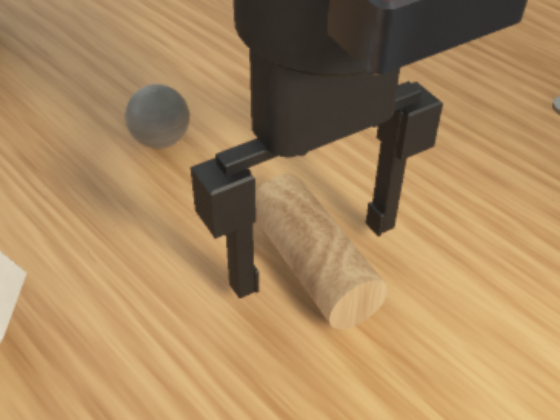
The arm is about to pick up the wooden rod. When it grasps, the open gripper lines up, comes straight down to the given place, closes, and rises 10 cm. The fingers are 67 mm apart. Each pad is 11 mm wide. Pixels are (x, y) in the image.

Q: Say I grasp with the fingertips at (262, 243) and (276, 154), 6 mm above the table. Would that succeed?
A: No
